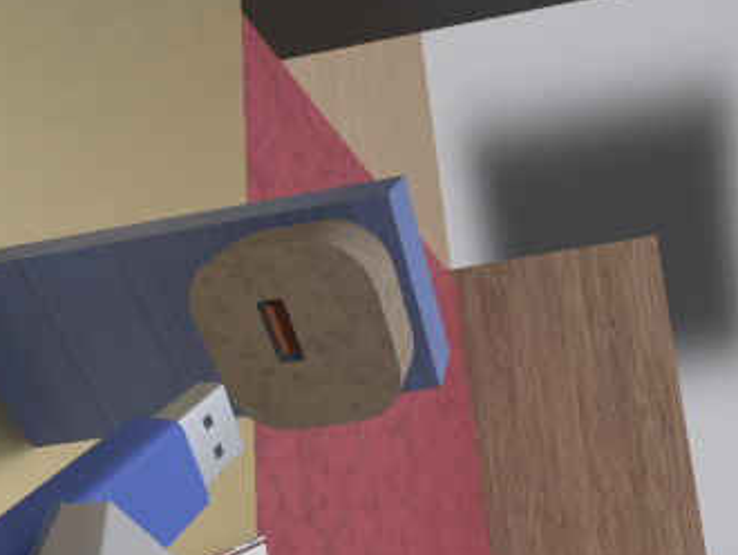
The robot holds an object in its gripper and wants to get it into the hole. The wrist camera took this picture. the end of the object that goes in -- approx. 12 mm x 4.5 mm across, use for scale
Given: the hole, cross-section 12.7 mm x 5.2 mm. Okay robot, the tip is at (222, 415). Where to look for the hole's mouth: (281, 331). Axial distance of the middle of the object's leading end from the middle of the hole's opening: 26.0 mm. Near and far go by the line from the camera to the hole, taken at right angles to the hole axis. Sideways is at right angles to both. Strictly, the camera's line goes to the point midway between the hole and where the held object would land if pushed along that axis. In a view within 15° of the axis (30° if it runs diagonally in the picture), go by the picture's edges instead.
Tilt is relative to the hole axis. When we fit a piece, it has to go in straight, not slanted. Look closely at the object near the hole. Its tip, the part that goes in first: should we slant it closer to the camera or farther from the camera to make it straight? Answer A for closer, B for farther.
B
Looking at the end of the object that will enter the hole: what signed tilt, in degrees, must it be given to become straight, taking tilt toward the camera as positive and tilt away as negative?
-8.7°
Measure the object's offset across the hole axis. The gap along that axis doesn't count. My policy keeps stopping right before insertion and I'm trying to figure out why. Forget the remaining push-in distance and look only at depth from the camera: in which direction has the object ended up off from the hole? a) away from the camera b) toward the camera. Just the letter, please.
a
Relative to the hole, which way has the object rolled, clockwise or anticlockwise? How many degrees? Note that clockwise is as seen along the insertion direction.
Clockwise, 7.3 degrees
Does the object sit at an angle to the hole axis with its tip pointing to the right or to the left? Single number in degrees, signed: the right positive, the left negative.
6.5
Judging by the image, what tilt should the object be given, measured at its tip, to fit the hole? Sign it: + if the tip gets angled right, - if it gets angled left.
-6.5°
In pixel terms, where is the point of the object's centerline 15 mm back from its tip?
(158, 473)
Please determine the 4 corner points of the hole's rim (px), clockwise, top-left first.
(255, 302), (282, 297), (305, 359), (279, 363)
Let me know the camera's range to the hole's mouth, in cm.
13.2 cm
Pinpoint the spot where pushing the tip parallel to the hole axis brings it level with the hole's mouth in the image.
(278, 346)
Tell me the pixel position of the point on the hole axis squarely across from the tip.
(224, 399)
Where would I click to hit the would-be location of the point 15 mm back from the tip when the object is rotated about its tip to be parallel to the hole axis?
(176, 471)
